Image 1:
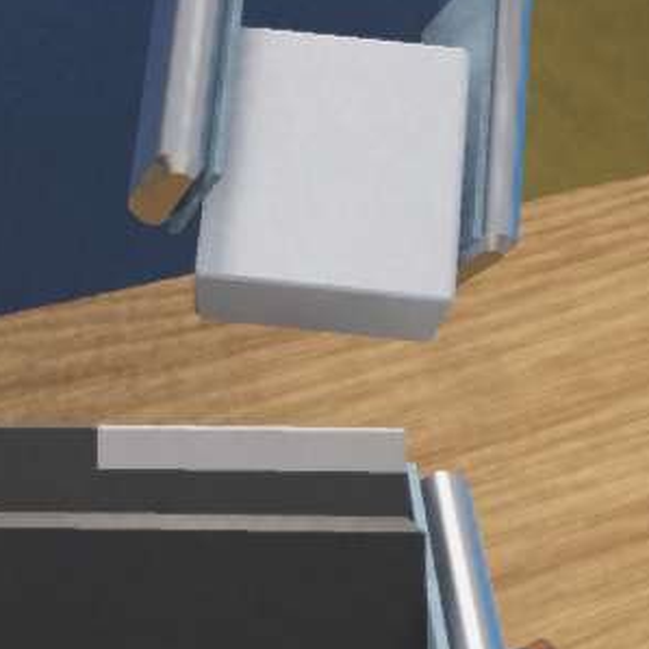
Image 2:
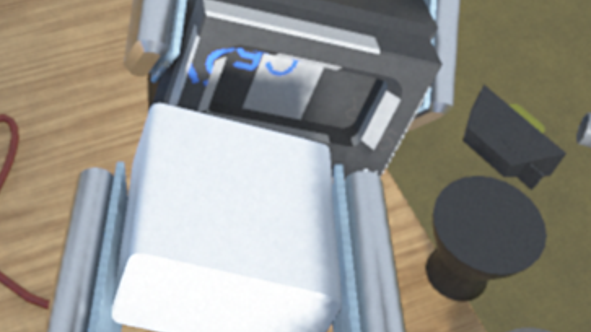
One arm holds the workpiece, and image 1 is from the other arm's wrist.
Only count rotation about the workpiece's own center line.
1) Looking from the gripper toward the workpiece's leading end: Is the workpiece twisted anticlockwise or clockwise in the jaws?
Clockwise
